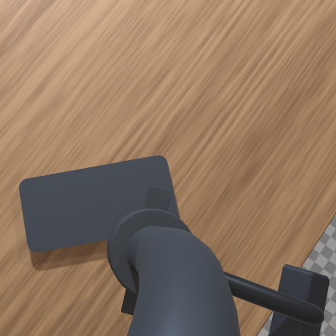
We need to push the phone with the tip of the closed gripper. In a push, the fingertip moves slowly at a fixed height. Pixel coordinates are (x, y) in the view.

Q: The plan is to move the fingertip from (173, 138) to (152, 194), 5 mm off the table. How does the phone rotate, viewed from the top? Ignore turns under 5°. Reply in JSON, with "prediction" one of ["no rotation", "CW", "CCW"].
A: {"prediction": "CW"}
